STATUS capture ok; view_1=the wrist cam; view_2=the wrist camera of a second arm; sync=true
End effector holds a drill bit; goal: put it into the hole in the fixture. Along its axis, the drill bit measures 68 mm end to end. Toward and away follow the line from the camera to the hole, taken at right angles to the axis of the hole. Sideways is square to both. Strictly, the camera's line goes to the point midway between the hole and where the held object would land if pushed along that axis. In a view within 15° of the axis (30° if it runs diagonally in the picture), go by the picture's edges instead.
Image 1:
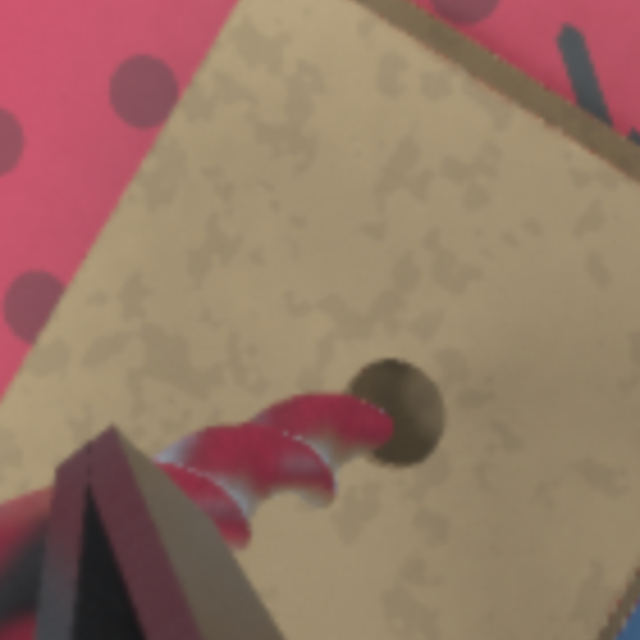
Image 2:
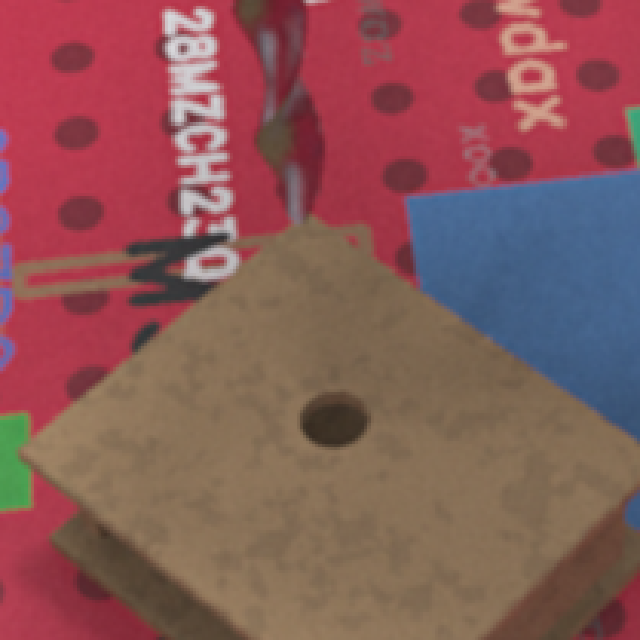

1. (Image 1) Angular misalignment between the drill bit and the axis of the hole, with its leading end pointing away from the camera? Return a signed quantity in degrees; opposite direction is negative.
0

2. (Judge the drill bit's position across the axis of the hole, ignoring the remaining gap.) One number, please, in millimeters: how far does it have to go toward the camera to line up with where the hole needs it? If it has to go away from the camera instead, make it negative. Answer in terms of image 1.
-5.0 mm

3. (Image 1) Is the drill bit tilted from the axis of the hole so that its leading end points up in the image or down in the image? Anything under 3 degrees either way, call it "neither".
neither
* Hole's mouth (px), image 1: [392, 414]
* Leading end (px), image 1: [343, 436]
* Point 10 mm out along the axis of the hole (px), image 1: [354, 430]
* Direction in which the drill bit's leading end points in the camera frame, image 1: [0.35, 0.13, 0.93]
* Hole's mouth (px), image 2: [334, 419]
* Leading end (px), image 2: [297, 198]
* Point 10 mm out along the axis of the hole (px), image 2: [326, 361]
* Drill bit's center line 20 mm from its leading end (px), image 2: [274, 43]
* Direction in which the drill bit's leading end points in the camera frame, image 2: [-0.01, 0.53, 0.85]
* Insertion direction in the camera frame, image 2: [-0.01, 0.53, 0.85]
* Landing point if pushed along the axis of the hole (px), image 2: [324, 383]
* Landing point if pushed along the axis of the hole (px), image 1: [457, 386]
